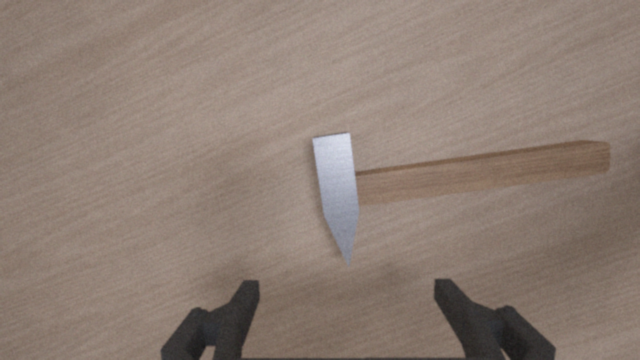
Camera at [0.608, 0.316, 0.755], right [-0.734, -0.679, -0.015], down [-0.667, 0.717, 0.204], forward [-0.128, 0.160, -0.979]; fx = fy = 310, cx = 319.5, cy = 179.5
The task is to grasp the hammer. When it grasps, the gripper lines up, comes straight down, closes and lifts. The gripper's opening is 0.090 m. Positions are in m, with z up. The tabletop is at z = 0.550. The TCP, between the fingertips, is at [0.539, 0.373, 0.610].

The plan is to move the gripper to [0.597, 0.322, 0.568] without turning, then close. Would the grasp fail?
No

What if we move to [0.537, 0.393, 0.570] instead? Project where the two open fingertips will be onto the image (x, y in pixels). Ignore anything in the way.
[255, 278] and [392, 277]

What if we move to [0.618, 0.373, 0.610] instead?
[136, 189] and [321, 186]

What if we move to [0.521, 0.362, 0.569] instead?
[304, 261] and [443, 260]
